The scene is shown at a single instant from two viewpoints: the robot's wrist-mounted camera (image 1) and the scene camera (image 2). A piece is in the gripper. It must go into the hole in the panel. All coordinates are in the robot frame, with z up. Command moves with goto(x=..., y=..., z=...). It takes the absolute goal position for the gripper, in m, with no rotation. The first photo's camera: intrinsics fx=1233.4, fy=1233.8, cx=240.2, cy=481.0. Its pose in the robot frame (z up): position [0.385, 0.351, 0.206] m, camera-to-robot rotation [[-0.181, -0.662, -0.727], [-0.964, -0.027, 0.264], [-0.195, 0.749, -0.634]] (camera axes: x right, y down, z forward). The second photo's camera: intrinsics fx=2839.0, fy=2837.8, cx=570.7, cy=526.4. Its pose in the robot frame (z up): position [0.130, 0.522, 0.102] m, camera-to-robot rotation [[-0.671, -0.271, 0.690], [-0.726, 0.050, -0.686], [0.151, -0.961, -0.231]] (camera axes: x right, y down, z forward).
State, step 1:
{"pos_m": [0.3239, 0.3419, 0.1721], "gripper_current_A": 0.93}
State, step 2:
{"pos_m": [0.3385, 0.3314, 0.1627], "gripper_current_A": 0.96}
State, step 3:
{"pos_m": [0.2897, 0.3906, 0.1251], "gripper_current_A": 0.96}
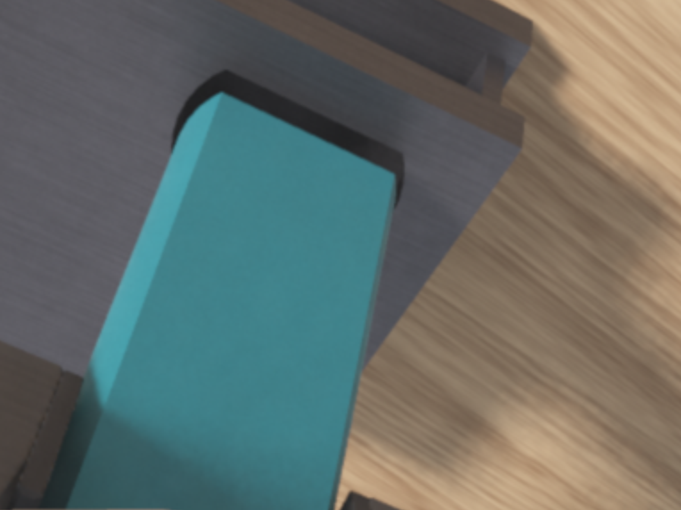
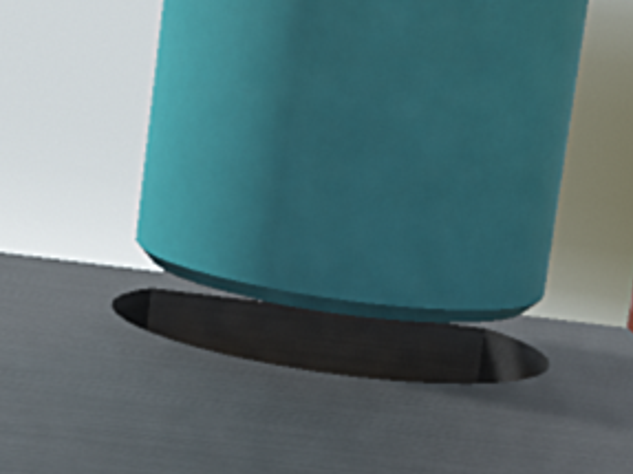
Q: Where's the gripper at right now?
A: [0.2897, 0.3906, 0.1251]
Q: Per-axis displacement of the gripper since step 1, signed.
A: [-0.0342, 0.0487, -0.0470]
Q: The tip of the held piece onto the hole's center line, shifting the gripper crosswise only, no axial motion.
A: goto(x=0.2889, y=0.3912, z=0.1251)
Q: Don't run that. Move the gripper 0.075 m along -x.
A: goto(x=0.2147, y=0.3906, z=0.1251)
